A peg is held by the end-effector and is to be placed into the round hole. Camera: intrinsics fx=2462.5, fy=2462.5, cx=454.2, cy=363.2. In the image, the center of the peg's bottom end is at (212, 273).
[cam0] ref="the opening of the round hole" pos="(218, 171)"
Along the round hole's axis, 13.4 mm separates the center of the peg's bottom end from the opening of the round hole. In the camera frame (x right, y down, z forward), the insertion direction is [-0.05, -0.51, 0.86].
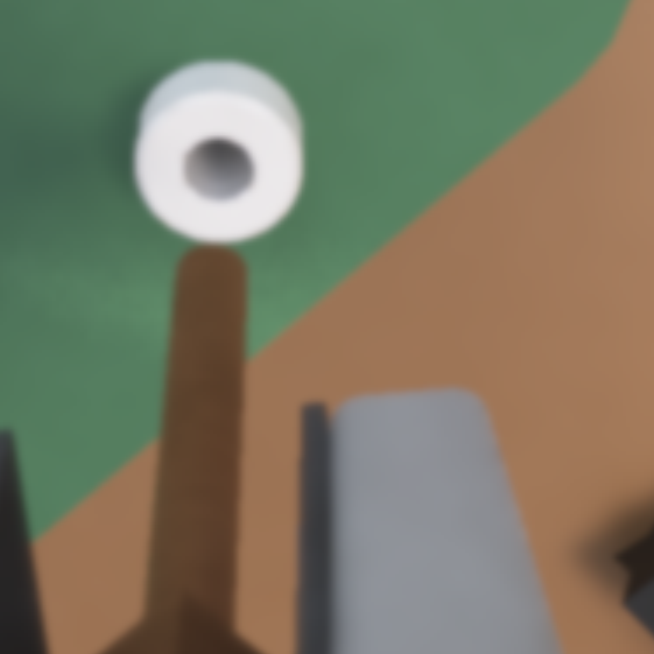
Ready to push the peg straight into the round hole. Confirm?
Yes. It's lined up and straight, so push it straight in.

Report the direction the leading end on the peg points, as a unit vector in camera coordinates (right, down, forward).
[-0.05, -0.51, 0.86]

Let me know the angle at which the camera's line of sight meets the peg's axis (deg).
28°

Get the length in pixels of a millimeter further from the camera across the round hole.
14.5
